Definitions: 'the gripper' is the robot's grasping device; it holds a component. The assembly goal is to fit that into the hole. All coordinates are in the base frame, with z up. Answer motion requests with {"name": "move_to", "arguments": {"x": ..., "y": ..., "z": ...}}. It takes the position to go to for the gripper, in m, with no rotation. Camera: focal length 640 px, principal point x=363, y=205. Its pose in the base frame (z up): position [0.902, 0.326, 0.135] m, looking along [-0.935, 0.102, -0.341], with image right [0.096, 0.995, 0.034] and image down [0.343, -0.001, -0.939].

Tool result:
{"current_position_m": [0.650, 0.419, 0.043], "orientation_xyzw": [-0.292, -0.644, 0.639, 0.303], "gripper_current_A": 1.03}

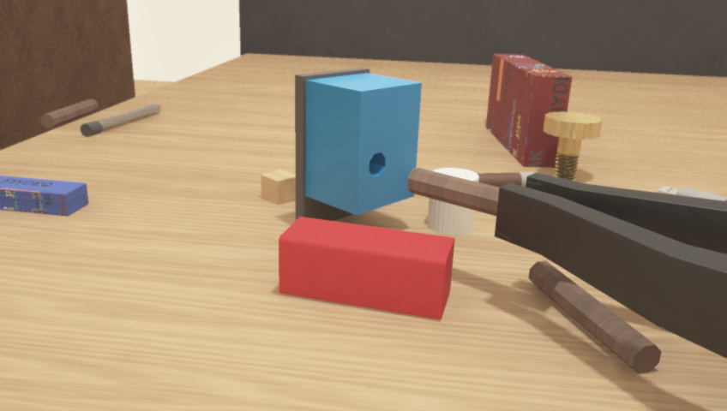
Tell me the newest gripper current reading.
1.03 A

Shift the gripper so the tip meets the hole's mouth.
{"name": "move_to", "arguments": {"x": 0.629, "y": 0.403, "z": 0.045}}
